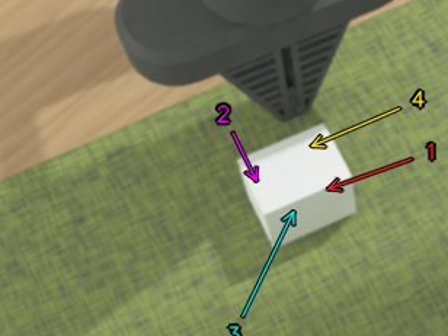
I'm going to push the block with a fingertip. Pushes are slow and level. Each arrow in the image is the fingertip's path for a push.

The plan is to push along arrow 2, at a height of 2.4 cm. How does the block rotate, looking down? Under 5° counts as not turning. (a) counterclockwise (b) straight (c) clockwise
a
